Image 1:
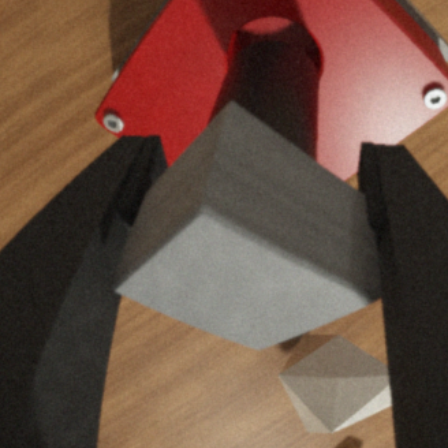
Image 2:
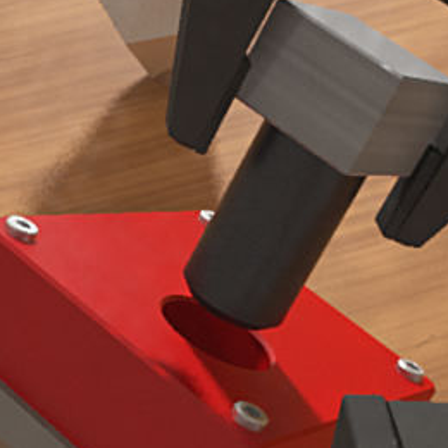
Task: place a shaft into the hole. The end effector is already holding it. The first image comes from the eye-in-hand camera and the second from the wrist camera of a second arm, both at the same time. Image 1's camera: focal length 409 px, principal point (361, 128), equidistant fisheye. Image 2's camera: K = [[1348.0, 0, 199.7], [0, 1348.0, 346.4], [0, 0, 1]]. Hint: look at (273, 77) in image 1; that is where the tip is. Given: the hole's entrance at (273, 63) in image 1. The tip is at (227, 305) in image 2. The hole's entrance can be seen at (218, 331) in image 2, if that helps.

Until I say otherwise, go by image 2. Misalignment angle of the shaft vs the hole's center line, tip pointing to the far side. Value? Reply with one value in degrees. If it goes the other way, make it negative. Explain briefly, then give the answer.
If it were straight, the shaft would be seen about 70° from end-on
It's seen about 70° from end-on
Its back end leans 70 - 70 = 0°
Answer: 0
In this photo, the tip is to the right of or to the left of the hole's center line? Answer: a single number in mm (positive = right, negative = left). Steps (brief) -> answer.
Tip at (227, 305), hole at (218, 331)
Gap along the axis ≈ 4.7 mm
Pushed straight in, it lands at (214, 328)
Its miss has a component of 4.6 px left
Scale that way ≈ 6.05 px/mm
Offset = 4.6 / 6.05 = 0.8 mm
Answer: -0.8
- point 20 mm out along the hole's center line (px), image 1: (260, 121)
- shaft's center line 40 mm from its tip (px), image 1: (244, 244)
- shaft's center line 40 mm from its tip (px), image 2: (347, 90)
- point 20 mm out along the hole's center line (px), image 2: (275, 229)
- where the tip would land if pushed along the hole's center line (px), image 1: (276, 65)
